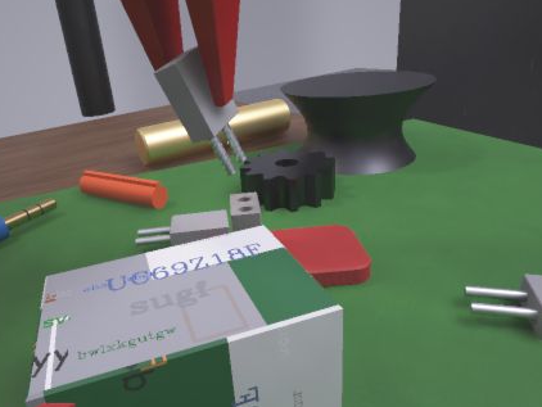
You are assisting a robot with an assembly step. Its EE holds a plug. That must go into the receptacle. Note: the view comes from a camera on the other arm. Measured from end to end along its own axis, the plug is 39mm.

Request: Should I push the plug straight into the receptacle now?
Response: No. Tilt the plug's top 21° right and 3° away from the camera, pivoting on its bottom. Roll it 32° counterclockwise, as seen from its top. Shift the plug 1.3 mm right and 0.7 mm toward the camera. Then slide it straight in.

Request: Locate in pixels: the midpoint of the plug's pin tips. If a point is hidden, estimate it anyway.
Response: (237, 166)

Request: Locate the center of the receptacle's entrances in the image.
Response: (244, 203)

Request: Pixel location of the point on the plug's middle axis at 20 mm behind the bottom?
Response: (209, 113)

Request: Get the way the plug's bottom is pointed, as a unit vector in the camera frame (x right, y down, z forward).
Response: [0.46, 0.80, 0.38]

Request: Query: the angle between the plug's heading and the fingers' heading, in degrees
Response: 18

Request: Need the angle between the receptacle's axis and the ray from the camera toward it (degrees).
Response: 66

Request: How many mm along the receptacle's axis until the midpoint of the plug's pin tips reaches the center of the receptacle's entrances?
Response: 13.1 mm

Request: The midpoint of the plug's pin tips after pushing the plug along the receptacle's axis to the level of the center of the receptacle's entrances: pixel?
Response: (240, 202)
